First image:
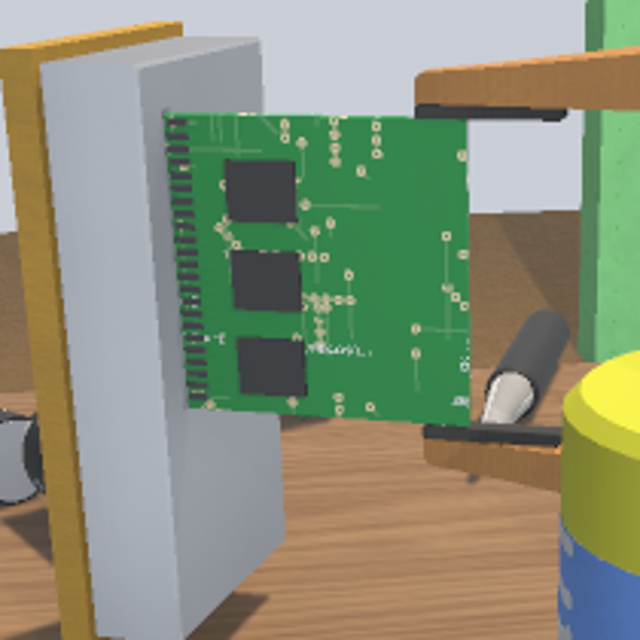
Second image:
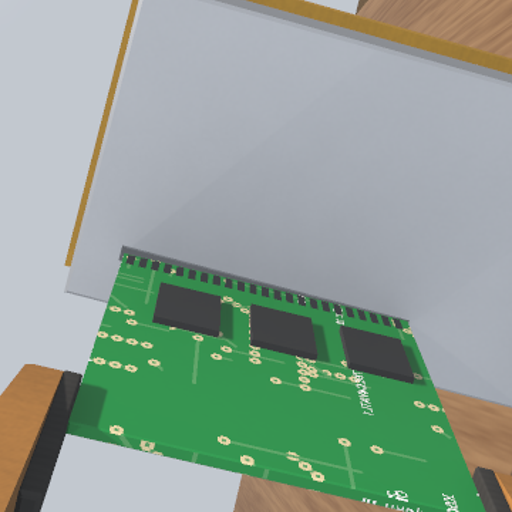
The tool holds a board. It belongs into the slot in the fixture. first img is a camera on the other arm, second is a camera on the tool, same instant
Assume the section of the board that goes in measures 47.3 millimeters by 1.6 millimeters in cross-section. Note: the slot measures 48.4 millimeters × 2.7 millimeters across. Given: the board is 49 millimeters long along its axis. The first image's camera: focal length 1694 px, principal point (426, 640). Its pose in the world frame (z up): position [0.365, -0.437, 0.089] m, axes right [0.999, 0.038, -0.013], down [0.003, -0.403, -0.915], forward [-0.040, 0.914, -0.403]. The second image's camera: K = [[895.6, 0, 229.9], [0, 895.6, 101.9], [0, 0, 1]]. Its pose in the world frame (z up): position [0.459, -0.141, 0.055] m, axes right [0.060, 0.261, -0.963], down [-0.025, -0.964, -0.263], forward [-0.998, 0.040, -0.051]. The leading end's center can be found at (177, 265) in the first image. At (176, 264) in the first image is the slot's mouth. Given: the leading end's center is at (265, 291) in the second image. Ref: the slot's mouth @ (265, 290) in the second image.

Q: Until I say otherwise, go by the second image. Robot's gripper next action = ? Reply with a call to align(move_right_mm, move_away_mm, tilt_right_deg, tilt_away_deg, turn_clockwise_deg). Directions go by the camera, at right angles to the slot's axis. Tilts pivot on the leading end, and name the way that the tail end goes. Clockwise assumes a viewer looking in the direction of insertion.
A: align(-0.1, 0.0, 0, 0, 1)
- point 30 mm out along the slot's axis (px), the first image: (353, 272)
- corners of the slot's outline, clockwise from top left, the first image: (161, 109), (168, 107), (190, 407), (183, 411)
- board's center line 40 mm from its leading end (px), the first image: (415, 275)
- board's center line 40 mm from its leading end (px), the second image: (275, 432)
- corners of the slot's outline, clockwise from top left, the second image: (122, 245), (409, 320), (404, 335), (118, 260)
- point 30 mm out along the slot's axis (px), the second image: (273, 385)
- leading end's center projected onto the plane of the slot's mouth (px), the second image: (265, 290)
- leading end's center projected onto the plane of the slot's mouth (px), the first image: (176, 264)

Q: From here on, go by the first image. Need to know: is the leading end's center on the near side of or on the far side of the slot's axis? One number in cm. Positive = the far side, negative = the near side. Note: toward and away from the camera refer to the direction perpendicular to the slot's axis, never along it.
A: 0.0
